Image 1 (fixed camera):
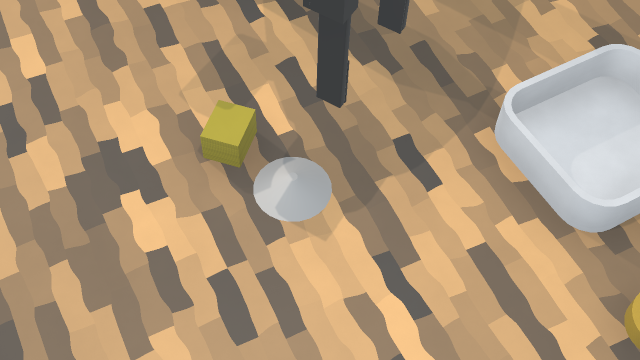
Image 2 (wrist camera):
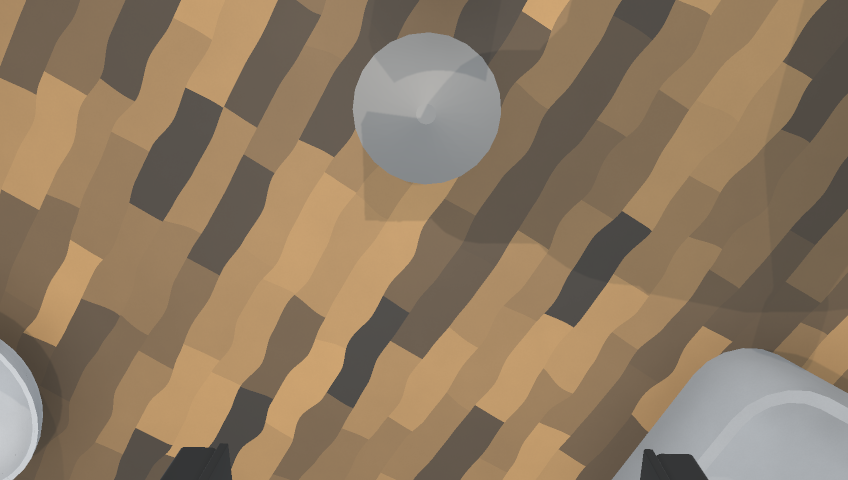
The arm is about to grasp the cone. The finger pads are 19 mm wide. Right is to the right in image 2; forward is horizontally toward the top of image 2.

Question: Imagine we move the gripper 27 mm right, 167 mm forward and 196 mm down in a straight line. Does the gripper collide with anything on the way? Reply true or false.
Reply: true
